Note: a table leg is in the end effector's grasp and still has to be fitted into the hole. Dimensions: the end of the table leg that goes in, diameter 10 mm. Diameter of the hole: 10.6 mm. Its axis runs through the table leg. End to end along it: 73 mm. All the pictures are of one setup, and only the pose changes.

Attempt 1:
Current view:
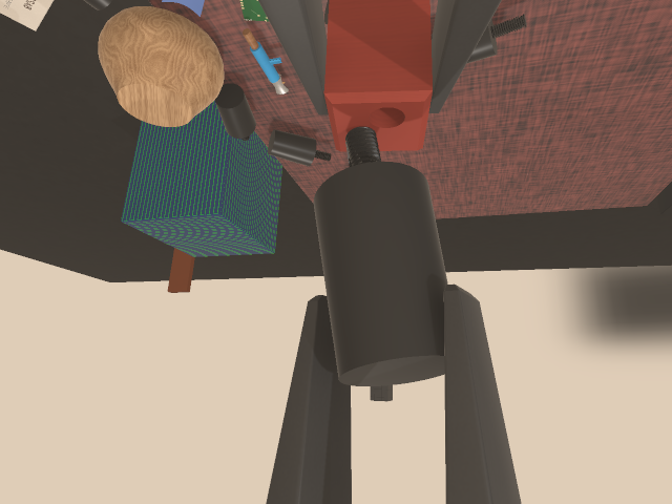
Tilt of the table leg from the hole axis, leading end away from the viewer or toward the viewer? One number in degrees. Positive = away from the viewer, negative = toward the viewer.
11.4
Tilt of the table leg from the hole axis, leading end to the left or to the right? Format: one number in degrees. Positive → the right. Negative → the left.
-8.8
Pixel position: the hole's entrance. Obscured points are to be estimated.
(386, 118)
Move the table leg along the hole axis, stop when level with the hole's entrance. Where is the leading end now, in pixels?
(360, 133)

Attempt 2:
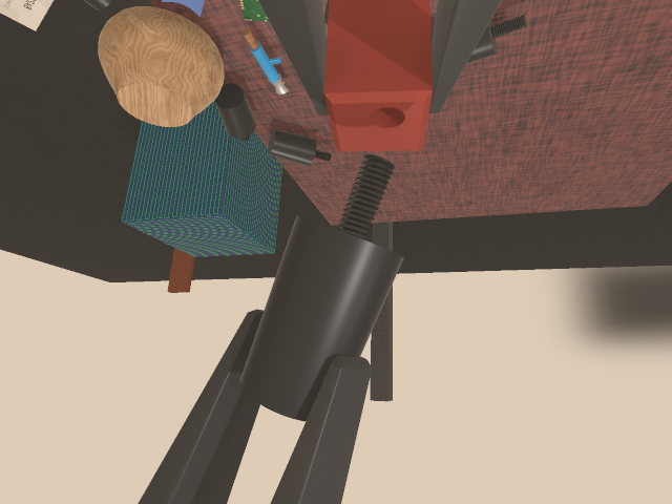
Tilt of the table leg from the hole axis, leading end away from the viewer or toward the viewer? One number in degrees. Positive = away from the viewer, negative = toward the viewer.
-13.8
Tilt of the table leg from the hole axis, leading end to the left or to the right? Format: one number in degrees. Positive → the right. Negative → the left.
20.8
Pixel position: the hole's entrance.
(386, 118)
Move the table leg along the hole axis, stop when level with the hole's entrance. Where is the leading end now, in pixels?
(380, 121)

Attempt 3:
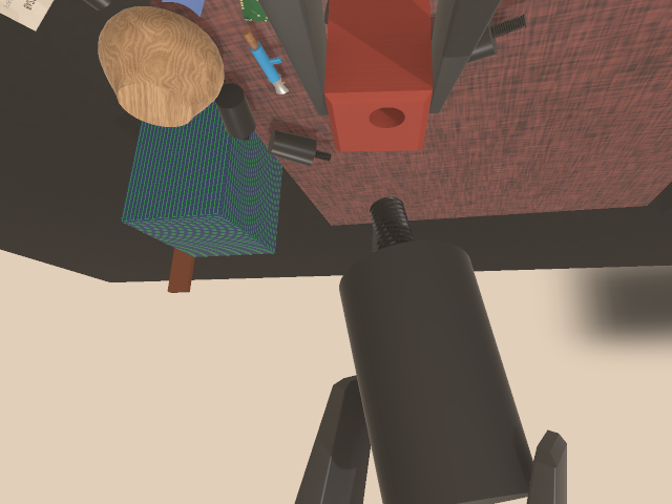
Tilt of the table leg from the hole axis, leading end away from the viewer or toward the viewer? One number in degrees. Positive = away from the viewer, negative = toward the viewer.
17.5
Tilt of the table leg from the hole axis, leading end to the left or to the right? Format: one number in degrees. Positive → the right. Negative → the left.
-11.4
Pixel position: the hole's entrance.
(386, 118)
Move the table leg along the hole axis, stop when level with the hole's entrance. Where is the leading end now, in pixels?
(386, 122)

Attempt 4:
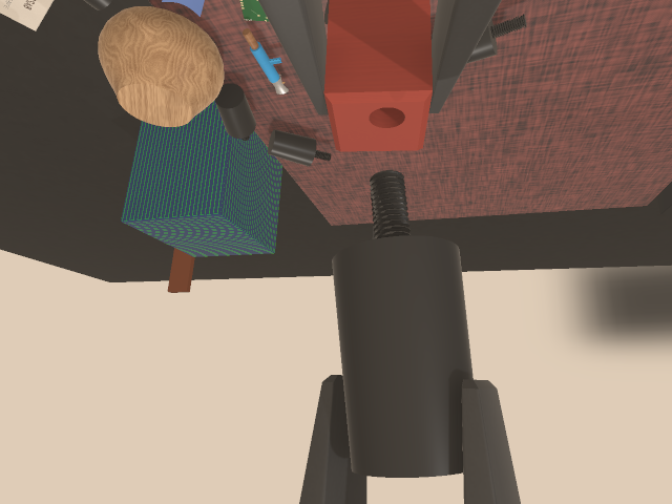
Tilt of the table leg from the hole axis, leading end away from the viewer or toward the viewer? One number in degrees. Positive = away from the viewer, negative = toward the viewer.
2.6
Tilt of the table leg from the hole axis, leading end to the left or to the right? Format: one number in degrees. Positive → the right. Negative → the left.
-5.4
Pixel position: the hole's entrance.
(386, 118)
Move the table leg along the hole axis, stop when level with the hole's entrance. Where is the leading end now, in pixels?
(386, 118)

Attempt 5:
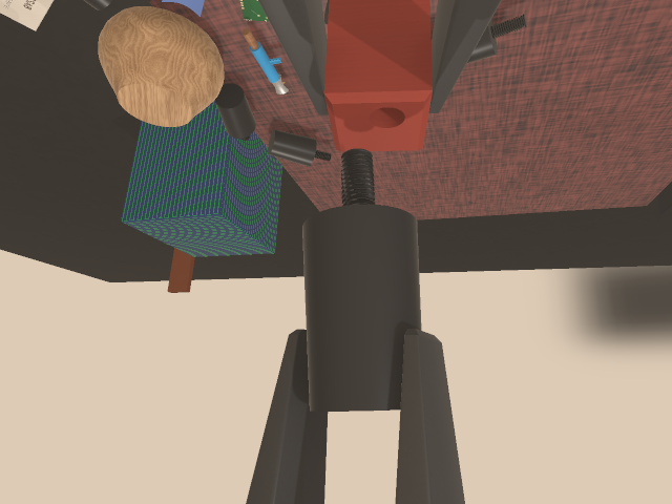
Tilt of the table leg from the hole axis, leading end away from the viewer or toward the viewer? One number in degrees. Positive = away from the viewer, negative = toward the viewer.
2.3
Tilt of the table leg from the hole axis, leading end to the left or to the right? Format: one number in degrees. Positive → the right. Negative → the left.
-3.5
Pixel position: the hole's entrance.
(386, 118)
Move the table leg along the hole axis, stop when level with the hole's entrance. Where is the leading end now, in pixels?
(357, 133)

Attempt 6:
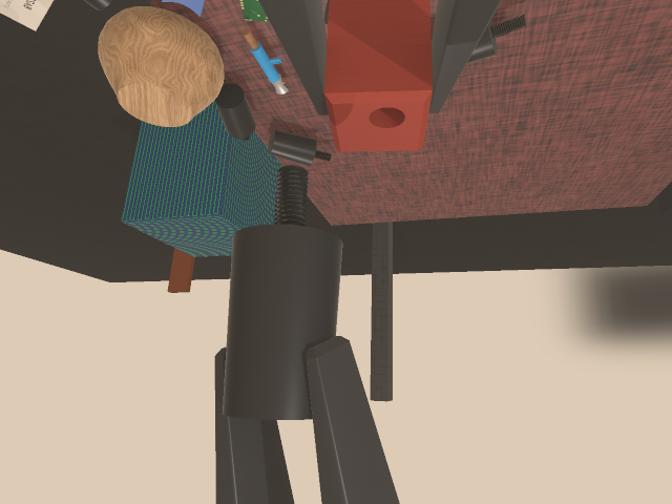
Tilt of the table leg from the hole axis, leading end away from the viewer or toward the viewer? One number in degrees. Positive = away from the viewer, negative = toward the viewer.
-0.1
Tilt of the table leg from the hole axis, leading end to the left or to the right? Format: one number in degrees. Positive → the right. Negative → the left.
-0.4
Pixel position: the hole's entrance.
(386, 118)
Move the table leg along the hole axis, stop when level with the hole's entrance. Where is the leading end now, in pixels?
(295, 141)

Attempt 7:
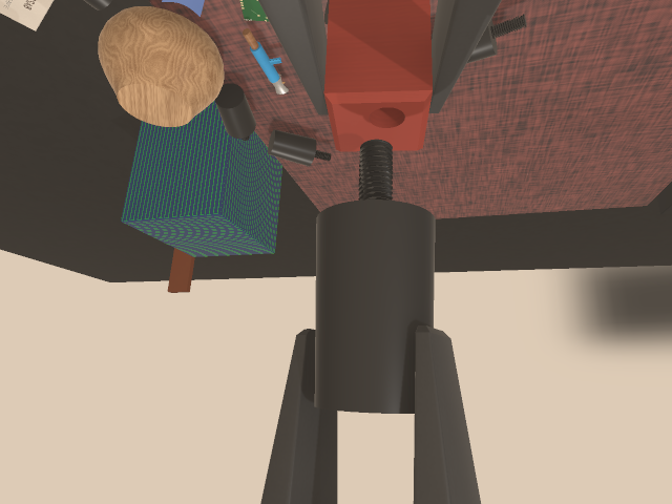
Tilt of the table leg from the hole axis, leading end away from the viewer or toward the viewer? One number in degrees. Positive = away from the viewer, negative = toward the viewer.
0.0
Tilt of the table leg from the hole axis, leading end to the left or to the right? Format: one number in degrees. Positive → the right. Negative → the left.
0.0
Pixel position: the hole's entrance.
(386, 118)
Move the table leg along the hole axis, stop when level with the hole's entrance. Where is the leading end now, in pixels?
(376, 124)

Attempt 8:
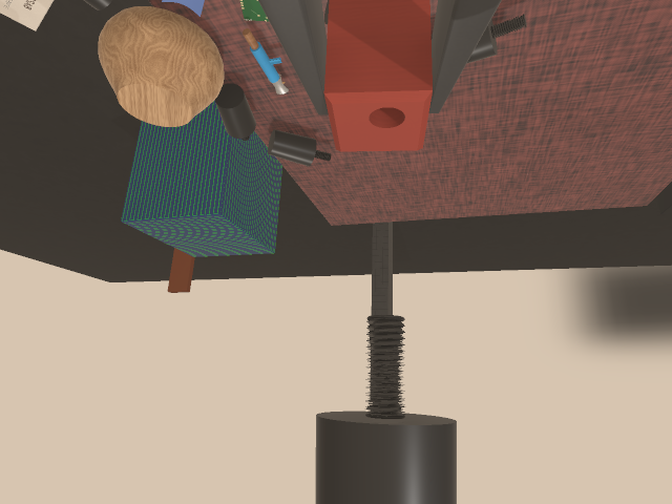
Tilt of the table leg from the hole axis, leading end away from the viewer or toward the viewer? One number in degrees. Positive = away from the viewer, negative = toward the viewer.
0.0
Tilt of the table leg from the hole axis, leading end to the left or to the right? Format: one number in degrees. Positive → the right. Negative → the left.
0.0
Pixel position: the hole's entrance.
(386, 118)
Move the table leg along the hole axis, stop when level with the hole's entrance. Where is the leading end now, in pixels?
(386, 118)
